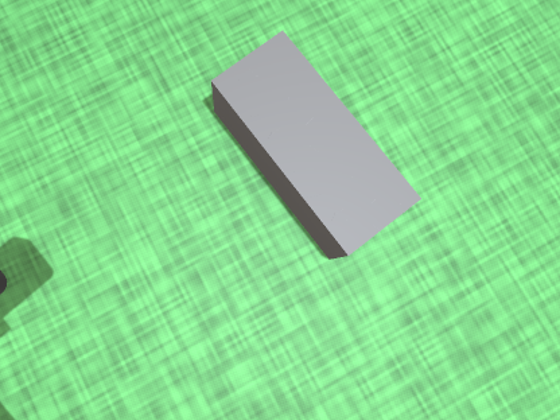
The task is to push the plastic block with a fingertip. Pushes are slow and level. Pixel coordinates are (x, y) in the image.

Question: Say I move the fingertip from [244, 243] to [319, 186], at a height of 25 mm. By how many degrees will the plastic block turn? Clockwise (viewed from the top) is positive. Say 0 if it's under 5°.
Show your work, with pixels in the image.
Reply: In the image, it goes mostly right.
The center of mass is at [307, 150].
The push's line passes below the center of mass.
Pushing right, below the center of mass, turns it counterclockwise.
Answer: -21
